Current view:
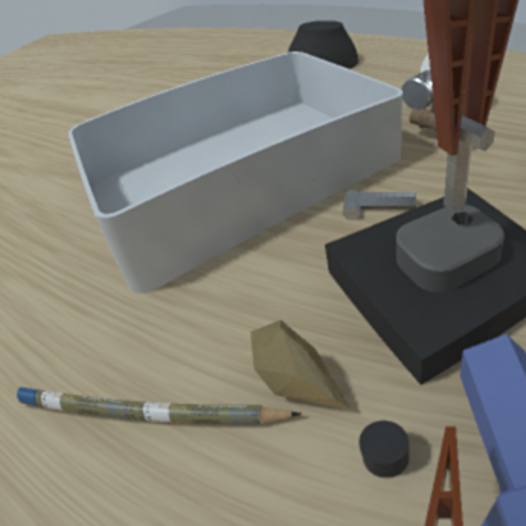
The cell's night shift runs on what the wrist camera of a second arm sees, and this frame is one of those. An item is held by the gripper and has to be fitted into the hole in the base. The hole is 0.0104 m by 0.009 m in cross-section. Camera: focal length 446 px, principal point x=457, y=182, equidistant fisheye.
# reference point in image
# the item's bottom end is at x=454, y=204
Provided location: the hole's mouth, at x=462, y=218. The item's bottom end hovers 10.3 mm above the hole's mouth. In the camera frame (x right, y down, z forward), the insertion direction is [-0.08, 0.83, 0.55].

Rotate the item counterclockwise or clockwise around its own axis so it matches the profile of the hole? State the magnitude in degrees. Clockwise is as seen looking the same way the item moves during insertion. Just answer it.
clockwise, 7.4 degrees
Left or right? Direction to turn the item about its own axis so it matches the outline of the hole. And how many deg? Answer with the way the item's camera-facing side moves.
left, 7.4 degrees
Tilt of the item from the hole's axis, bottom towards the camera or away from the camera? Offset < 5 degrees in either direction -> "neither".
neither
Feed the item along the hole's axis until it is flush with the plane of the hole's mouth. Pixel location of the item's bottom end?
x=452, y=224
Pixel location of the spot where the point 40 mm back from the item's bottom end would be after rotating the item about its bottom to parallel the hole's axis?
x=462, y=117
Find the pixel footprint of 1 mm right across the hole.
2.3
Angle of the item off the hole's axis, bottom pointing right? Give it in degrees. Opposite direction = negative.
0.0
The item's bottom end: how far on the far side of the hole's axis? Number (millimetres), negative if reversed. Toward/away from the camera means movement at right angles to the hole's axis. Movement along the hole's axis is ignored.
-5
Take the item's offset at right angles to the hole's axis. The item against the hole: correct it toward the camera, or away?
away
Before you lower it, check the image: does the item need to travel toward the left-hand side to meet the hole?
No
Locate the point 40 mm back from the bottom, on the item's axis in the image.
x=462, y=117
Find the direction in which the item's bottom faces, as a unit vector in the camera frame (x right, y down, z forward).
[-0.08, 0.83, 0.55]
